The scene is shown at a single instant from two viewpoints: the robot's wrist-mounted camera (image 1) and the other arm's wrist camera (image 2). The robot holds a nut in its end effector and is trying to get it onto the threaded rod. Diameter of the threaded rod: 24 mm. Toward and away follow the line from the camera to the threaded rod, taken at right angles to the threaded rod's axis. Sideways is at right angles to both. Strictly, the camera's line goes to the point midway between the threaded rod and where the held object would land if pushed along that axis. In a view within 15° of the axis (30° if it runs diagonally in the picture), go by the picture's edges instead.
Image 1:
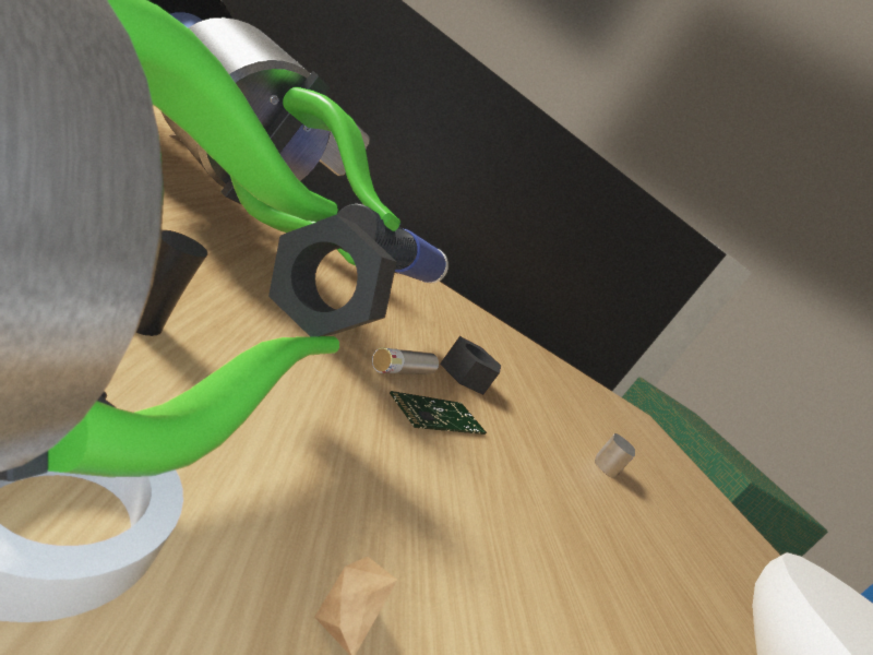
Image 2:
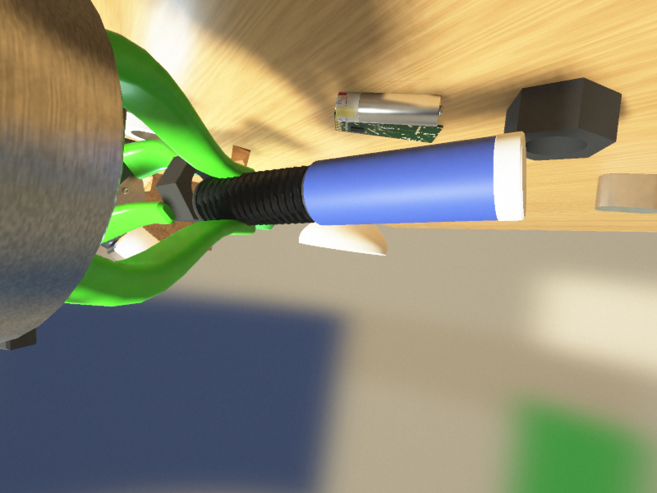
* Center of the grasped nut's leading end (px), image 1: (345, 279)
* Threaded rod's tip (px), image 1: (354, 228)
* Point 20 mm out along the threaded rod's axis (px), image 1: (334, 218)
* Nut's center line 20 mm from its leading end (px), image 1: (324, 277)
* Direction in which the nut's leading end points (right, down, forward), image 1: [0.17, -0.05, 0.98]
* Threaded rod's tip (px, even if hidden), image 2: (211, 202)
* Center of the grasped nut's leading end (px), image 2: (210, 188)
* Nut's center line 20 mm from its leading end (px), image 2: (190, 191)
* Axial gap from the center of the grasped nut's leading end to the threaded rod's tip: 30.7 mm
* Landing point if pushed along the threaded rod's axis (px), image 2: (248, 183)
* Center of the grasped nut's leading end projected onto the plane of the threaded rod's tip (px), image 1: (374, 286)
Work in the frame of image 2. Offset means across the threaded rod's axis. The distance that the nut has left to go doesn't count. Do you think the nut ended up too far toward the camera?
No
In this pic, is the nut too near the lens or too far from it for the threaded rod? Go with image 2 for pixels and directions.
Too far
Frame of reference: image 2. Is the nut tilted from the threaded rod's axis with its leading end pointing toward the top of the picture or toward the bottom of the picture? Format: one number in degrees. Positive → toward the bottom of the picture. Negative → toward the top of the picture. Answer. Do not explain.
-1.3
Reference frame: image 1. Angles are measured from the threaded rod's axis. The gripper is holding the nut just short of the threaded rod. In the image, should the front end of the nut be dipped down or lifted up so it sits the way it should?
down
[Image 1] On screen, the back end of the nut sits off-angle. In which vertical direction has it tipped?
Down
